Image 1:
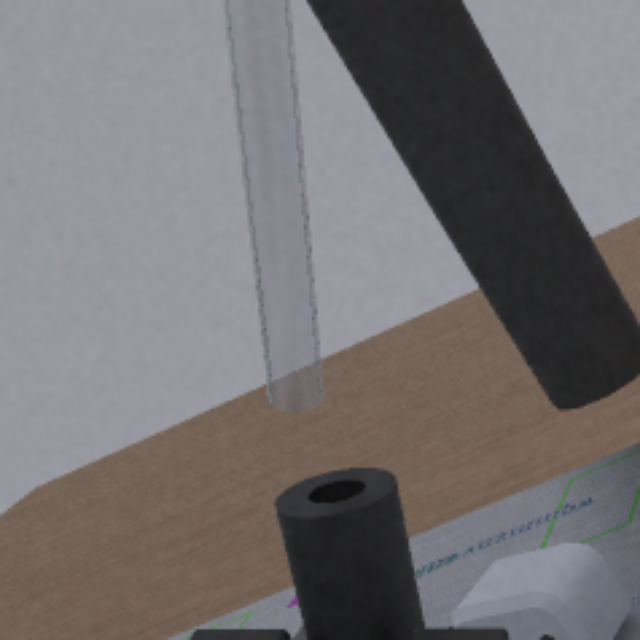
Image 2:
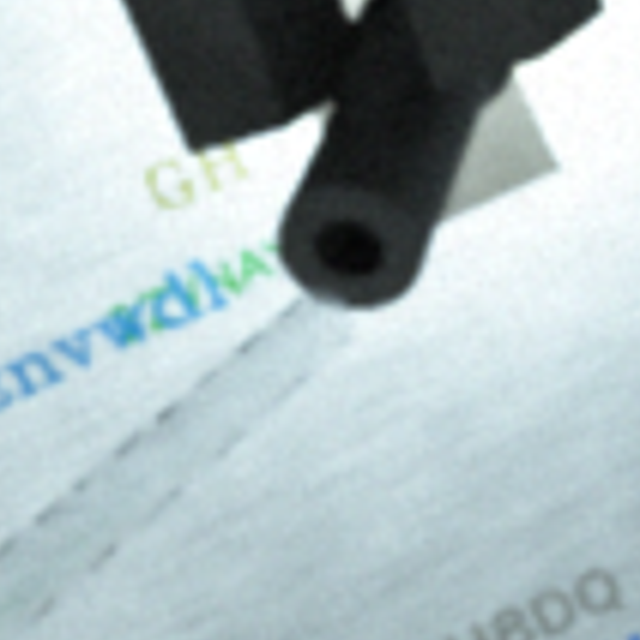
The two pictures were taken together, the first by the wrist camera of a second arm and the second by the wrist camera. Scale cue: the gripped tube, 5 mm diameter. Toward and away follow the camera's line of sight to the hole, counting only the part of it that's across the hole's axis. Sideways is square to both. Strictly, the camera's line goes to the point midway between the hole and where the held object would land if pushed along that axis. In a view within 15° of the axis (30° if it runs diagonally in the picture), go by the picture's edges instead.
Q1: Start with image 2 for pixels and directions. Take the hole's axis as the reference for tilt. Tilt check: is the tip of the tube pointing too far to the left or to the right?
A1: right
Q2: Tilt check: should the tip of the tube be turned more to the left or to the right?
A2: left
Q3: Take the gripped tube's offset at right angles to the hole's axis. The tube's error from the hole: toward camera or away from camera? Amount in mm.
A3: Toward camera, 2 mm.
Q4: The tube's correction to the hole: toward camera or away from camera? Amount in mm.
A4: Away from camera, 2 mm.
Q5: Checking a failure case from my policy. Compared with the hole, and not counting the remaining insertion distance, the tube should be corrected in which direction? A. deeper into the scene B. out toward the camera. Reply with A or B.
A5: A
